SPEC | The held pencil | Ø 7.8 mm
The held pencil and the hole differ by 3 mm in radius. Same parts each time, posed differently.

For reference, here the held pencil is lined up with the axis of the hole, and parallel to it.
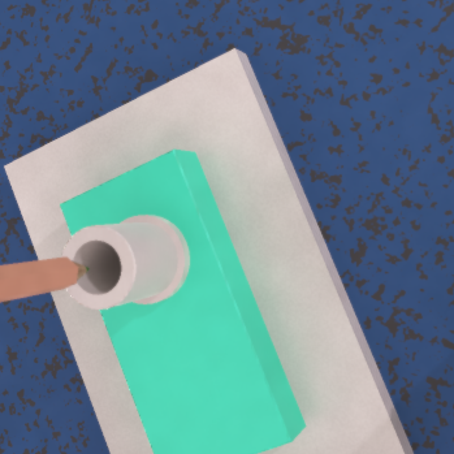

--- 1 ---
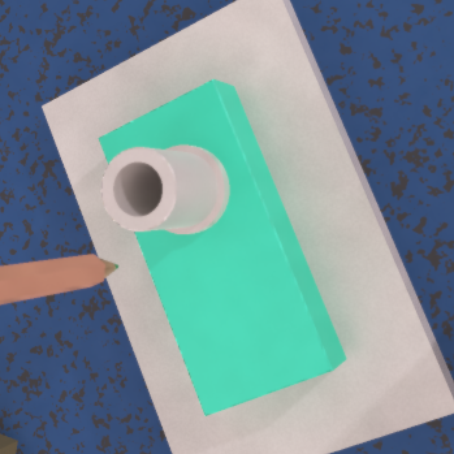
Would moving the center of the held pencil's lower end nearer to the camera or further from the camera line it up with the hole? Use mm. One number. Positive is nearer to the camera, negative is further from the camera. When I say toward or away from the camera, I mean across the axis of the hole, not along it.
3.2
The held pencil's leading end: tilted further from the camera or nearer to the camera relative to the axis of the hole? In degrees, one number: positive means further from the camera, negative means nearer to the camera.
-3
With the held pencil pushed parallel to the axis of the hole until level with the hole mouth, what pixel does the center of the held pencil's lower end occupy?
[132, 263]
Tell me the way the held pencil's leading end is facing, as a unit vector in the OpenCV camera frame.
[0.42, -0.01, 0.91]

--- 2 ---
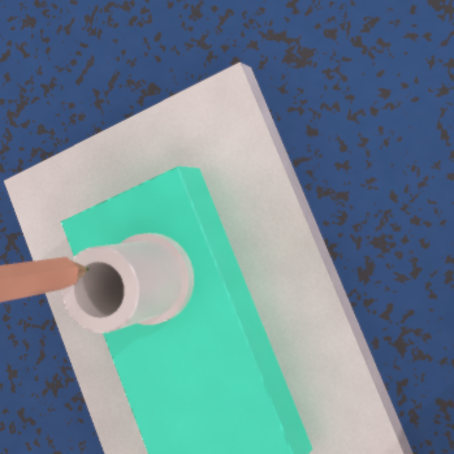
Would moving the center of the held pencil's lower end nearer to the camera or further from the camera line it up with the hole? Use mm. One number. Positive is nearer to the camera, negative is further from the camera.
1.9
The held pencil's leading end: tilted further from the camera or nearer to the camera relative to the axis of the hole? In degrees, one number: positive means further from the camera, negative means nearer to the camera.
0
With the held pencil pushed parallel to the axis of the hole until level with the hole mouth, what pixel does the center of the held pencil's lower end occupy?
[88, 269]
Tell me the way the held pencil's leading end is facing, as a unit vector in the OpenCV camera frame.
[0.34, 0.00, 0.94]

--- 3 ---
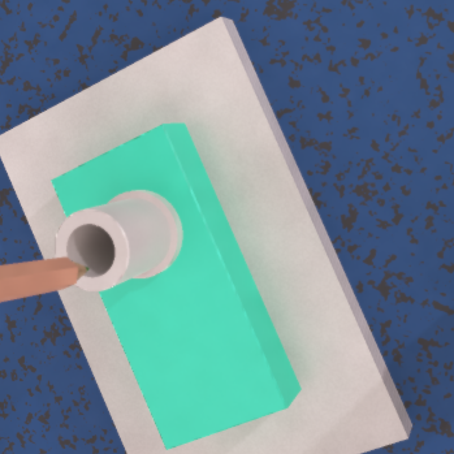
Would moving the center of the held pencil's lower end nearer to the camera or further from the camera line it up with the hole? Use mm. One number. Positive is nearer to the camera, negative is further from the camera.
-1.0
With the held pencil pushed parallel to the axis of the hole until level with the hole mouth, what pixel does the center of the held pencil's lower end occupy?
[99, 264]
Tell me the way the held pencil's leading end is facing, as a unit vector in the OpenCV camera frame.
[0.34, 0.00, 0.94]

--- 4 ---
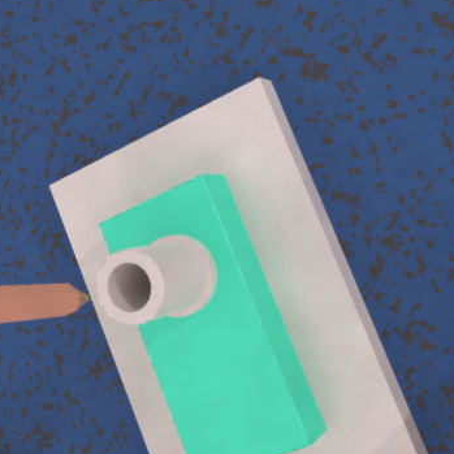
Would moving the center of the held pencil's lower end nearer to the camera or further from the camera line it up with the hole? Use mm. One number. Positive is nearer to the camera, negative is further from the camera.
-4.2
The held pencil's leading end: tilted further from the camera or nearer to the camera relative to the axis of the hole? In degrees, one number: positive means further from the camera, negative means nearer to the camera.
5
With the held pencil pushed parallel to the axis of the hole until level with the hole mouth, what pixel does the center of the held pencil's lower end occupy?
[142, 284]
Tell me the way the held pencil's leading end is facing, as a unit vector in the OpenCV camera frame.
[0.35, 0.07, 0.93]
